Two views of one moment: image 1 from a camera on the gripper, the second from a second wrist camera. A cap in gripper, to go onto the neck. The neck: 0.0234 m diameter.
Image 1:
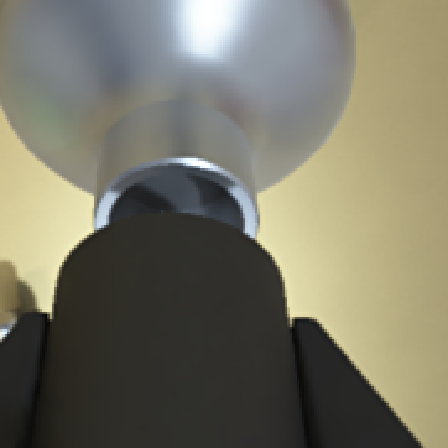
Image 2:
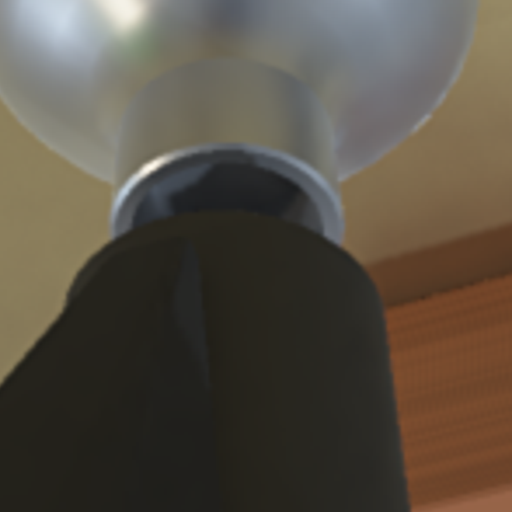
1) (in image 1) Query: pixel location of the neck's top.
(176, 225)
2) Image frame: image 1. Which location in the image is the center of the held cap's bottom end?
(170, 294)
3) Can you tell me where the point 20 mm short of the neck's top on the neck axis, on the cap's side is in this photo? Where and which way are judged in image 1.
(178, 363)
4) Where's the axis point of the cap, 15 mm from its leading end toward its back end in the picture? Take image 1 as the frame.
(169, 415)
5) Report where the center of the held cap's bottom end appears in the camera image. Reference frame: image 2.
(223, 325)
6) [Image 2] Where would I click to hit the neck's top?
(226, 234)
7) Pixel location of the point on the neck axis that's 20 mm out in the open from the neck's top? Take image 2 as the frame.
(230, 433)
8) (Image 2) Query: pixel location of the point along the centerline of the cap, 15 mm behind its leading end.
(221, 496)
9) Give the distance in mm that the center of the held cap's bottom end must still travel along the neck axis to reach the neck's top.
10.7 mm
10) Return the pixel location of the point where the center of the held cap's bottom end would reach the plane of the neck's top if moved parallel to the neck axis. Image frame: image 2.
(222, 228)
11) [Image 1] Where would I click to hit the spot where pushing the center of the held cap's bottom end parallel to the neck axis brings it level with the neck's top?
(169, 226)
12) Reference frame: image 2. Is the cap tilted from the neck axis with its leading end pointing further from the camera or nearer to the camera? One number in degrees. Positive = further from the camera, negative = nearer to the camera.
0
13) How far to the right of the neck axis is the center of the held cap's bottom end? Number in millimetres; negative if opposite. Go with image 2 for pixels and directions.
-0.5
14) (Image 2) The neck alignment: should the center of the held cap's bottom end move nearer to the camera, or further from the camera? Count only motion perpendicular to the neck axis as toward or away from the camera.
Further
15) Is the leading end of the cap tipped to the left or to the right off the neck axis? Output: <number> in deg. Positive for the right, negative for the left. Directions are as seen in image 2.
1
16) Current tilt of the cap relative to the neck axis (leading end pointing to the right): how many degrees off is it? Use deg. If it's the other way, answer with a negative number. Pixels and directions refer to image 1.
1
